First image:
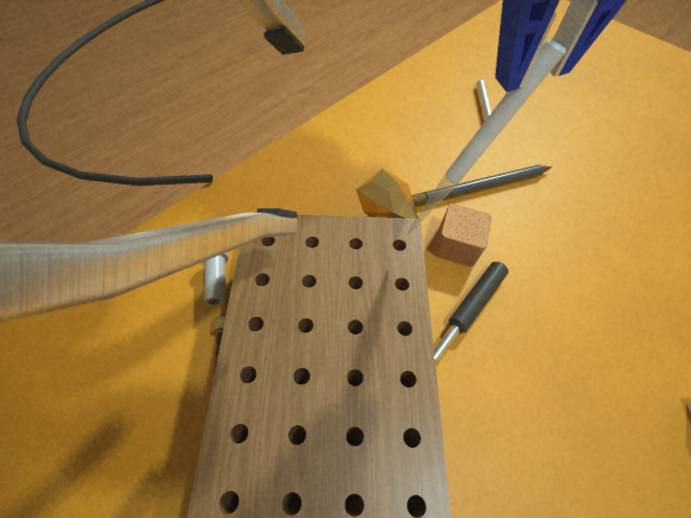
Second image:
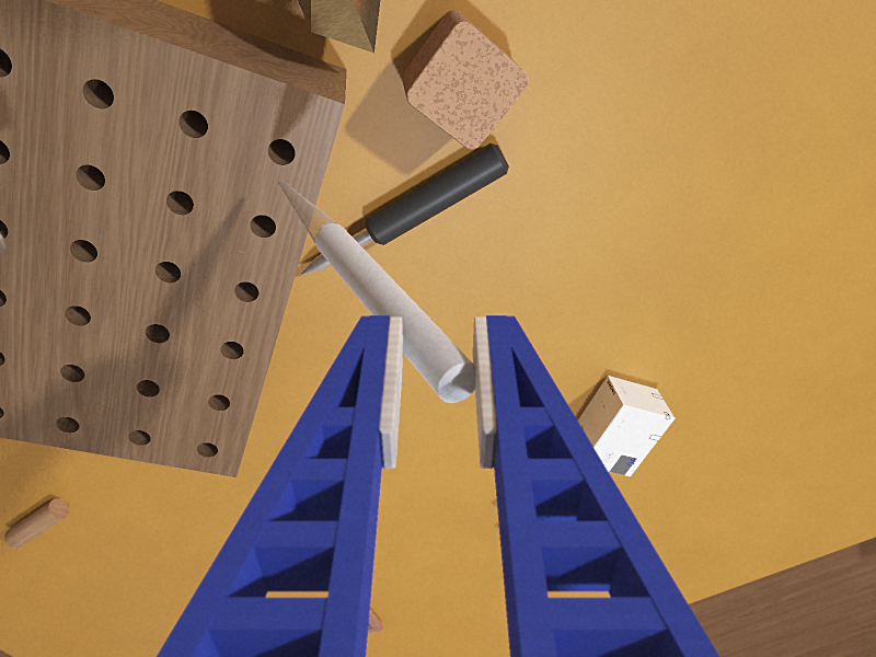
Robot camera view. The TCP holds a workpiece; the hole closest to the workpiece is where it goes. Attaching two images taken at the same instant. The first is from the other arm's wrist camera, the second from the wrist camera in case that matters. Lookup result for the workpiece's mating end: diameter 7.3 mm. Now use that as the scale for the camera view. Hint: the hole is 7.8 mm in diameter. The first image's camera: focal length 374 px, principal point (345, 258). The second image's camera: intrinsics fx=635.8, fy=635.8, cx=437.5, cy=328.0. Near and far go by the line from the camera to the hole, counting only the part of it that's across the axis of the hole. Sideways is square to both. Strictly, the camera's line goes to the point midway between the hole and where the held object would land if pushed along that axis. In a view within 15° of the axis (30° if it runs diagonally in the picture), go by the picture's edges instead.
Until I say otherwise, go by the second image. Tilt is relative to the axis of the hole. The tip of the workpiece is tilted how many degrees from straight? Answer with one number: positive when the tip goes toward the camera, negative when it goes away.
-8.9°
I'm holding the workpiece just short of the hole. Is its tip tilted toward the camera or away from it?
Away from the camera.
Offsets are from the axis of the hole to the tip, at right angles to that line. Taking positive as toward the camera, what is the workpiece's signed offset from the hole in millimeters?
-2.7 mm
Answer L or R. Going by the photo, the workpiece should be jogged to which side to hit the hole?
L
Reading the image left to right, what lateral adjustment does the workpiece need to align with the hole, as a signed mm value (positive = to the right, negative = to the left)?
-2.0 mm
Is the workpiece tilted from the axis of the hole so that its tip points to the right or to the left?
left
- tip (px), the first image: (407, 233)
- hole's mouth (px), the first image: (399, 245)
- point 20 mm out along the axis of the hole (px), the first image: (405, 224)
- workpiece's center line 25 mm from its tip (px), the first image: (433, 201)
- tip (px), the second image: (280, 182)
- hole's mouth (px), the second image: (281, 152)
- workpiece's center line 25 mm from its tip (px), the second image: (309, 214)
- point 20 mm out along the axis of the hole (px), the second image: (274, 176)
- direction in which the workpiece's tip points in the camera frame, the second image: [-0.47, -0.49, 0.74]
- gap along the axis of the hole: 15.5 mm
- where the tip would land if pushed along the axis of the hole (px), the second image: (285, 162)
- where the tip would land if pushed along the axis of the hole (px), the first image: (403, 249)
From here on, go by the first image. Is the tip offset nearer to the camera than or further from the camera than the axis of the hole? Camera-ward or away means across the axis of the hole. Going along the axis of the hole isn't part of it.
nearer
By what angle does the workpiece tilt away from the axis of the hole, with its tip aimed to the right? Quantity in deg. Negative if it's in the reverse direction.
-16.6
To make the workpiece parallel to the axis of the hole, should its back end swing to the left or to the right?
left
